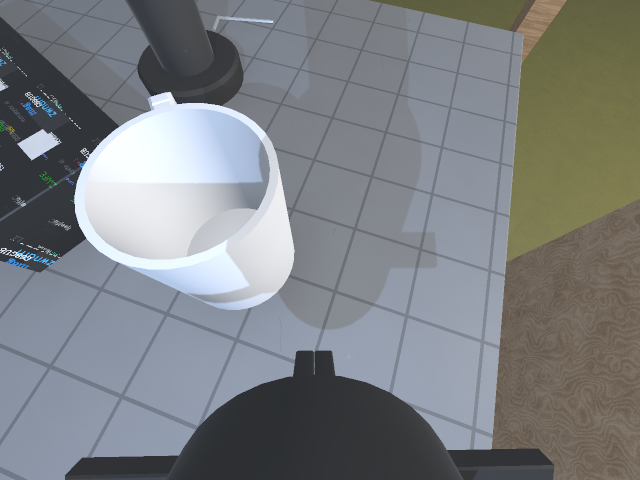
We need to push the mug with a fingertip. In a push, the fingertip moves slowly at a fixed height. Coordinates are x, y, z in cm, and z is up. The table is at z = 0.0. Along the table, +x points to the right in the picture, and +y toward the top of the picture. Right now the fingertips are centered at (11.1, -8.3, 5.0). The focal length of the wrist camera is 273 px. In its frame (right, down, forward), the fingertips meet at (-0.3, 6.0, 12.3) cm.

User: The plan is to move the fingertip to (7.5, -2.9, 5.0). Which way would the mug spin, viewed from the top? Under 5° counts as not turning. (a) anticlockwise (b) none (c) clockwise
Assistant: b
